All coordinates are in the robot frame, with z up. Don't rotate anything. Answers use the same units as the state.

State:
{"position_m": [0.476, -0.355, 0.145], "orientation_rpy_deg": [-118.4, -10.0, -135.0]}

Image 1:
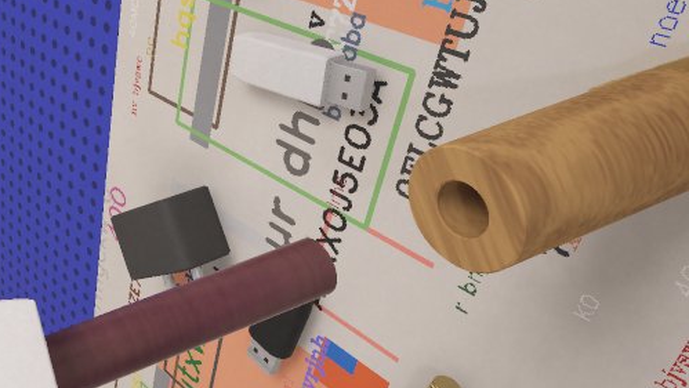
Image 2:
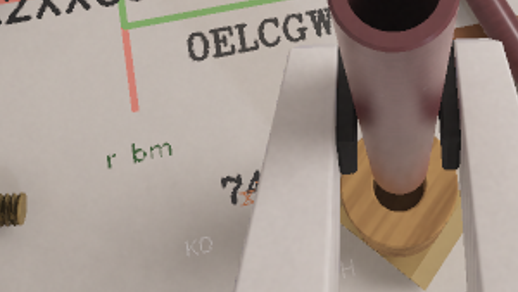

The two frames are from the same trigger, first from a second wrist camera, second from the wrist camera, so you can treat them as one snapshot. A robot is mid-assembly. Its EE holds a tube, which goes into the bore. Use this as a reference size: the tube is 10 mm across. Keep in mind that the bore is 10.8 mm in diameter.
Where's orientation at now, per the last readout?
[-118.4, -10.0, -135.0]
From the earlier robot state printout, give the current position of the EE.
[0.476, -0.355, 0.145]
